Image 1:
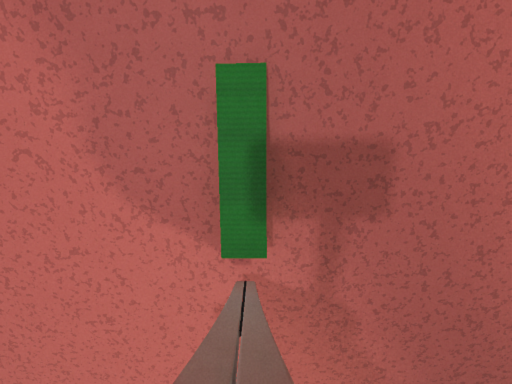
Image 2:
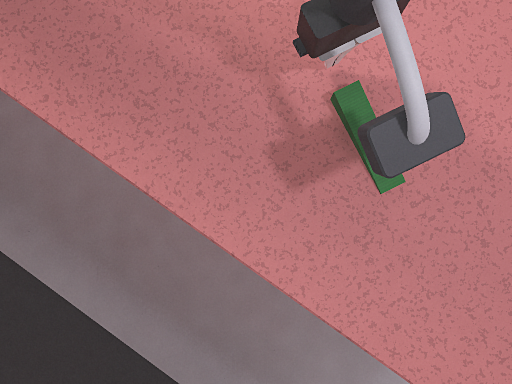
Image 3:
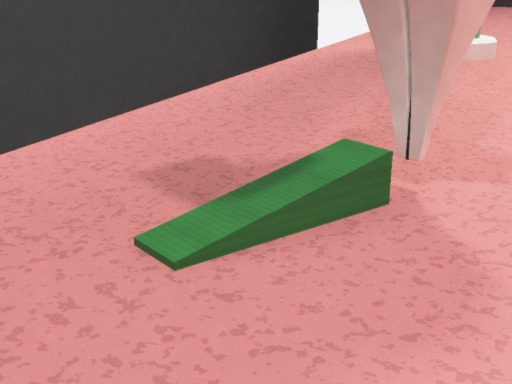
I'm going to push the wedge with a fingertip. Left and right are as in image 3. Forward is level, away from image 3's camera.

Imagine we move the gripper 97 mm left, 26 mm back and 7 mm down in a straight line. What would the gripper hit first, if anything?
The wedge
